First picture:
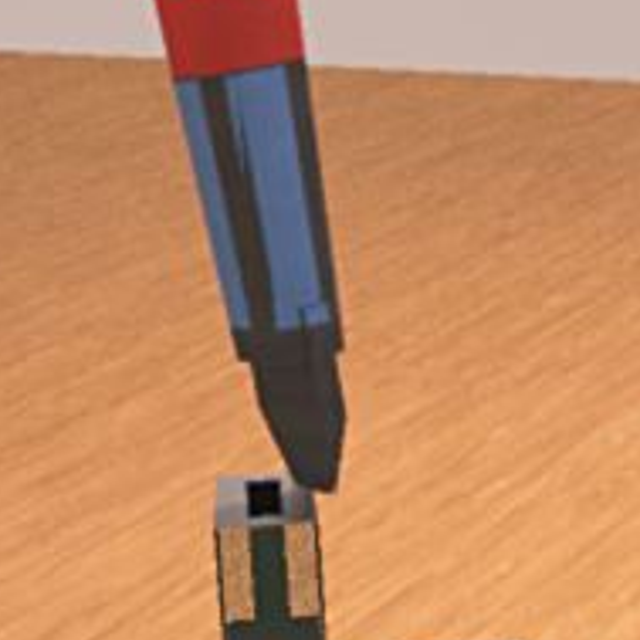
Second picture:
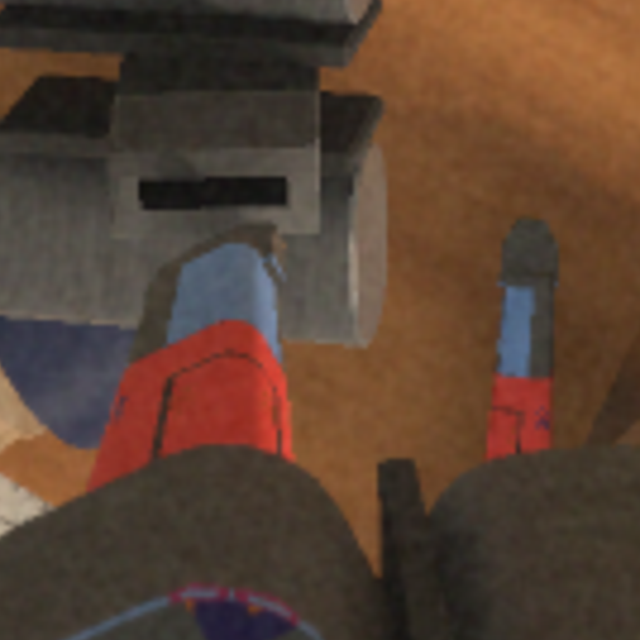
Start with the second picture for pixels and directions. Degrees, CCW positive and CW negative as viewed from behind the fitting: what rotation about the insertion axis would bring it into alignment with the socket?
-25.2°

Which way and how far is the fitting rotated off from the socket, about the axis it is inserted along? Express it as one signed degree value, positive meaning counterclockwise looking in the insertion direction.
+25.2°

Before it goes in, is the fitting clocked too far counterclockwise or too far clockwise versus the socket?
counterclockwise

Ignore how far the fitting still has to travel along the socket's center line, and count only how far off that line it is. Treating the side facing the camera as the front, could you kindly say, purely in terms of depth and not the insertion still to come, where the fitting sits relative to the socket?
Behind it

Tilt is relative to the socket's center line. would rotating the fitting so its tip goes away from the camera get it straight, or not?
no
